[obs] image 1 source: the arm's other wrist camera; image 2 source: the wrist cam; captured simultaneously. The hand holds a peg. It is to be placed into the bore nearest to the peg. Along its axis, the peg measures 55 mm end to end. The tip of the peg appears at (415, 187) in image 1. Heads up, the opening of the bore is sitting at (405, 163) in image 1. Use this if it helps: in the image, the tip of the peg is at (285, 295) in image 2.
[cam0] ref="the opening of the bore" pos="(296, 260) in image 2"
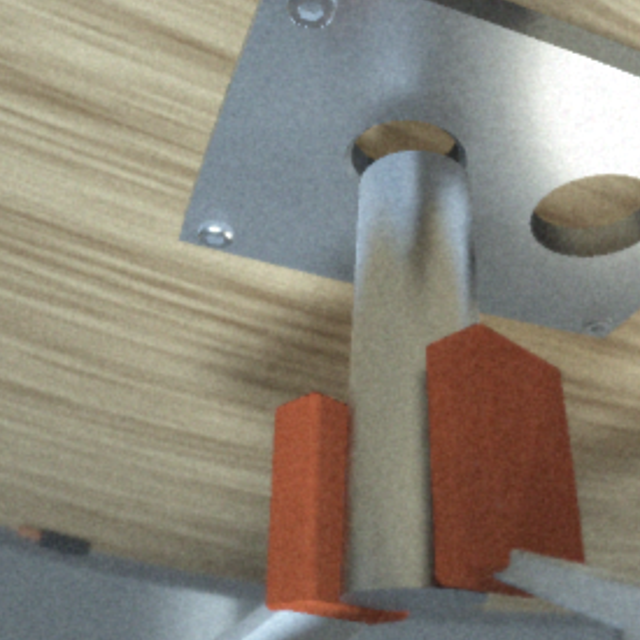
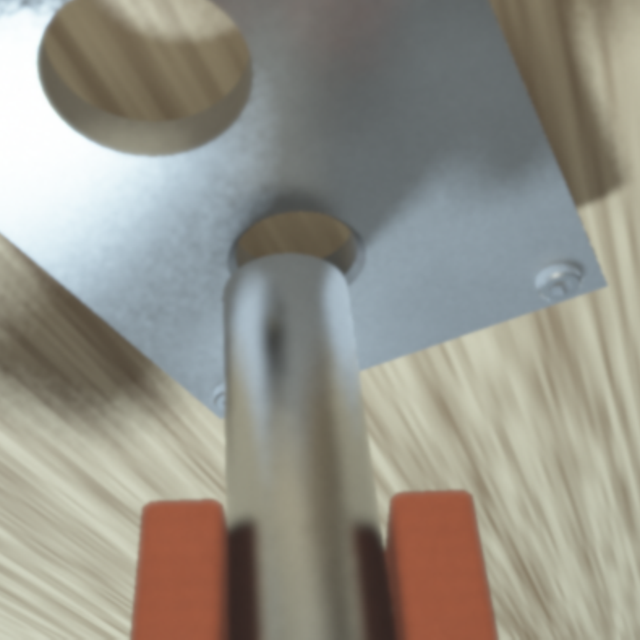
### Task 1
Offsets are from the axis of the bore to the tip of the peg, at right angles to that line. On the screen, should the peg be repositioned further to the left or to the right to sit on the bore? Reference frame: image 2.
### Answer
It should be repositioned further to the right.
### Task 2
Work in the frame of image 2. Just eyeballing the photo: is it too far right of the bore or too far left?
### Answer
It's too far left.
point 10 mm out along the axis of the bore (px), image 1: (404, 218)
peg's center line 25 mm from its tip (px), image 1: (415, 349)
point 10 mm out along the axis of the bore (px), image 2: (302, 323)
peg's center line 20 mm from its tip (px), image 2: (296, 440)
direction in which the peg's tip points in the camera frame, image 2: [-0.05, -0.74, 0.67]
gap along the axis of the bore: 5.5 mm
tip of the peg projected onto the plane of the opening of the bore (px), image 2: (282, 261)
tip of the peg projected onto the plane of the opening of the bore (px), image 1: (415, 157)
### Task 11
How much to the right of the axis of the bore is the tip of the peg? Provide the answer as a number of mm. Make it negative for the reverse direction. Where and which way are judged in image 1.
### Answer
+1.4
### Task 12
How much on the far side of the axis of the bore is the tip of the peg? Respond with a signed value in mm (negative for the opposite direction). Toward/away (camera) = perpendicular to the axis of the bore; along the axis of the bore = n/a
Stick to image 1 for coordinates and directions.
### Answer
-1.2
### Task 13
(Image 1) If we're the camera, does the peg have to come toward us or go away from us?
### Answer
away from us
